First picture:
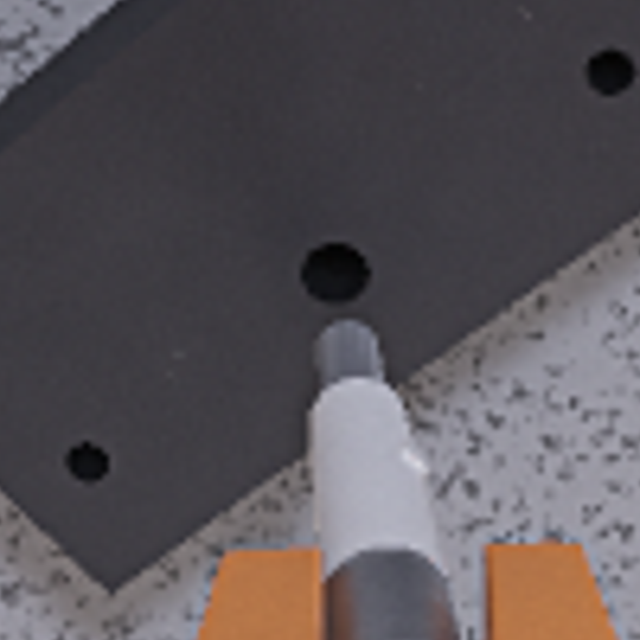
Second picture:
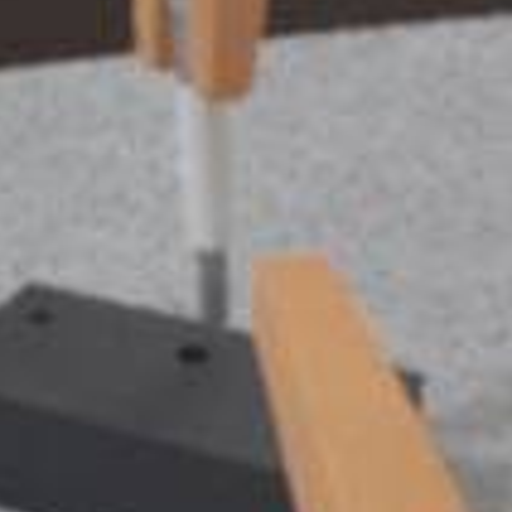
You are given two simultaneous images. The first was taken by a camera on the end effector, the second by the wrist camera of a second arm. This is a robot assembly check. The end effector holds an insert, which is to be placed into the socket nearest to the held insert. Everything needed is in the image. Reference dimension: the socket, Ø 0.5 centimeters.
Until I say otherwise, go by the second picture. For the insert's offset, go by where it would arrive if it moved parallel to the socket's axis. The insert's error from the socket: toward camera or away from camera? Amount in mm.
Away from camera, 2.6 mm.

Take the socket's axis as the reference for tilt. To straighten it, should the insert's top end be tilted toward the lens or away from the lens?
Toward the lens, 2.2 degrees.

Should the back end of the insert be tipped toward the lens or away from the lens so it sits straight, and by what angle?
Toward the lens, 2.2°

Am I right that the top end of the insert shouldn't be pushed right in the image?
No

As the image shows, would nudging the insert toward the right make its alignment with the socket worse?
Yes
